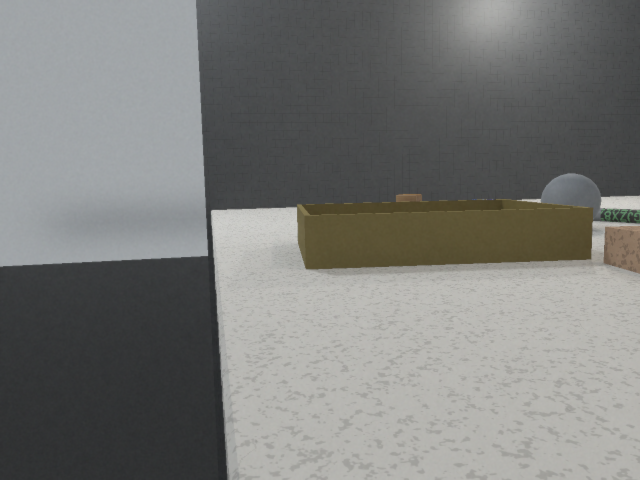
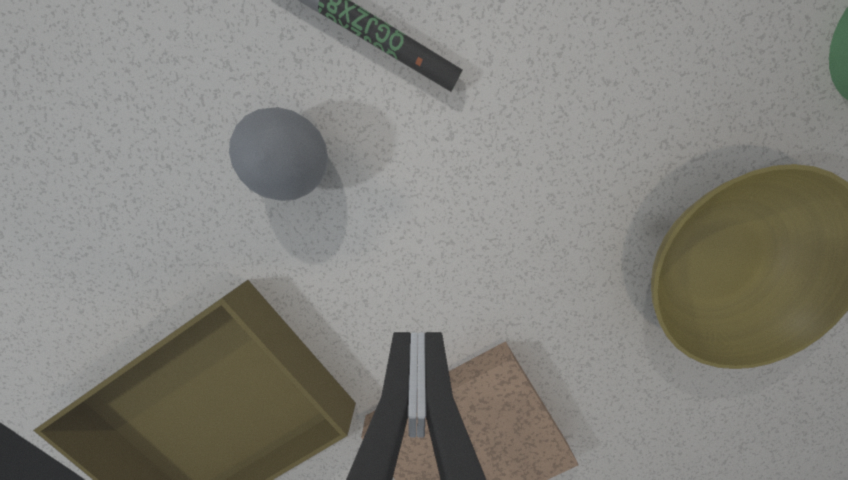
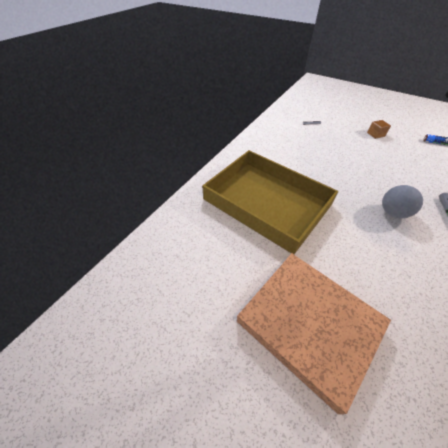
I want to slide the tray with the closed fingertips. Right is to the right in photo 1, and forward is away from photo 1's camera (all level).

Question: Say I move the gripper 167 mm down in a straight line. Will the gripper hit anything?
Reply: Yes.
